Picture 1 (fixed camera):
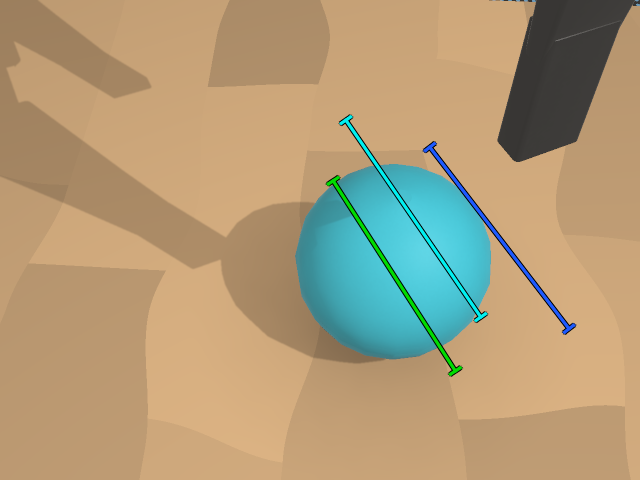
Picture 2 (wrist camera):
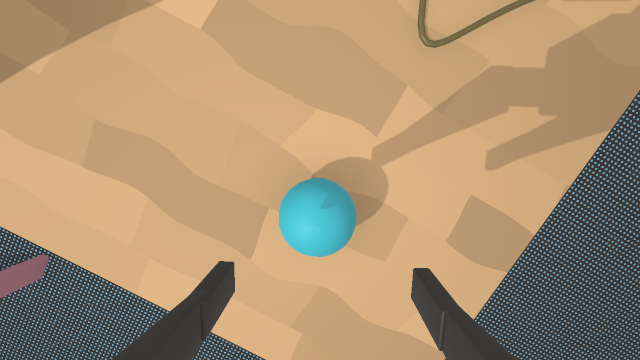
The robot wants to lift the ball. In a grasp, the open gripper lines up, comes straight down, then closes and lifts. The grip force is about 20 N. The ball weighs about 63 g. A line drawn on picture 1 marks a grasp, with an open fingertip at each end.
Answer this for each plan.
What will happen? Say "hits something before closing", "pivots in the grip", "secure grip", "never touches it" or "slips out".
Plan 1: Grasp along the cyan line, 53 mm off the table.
slips out
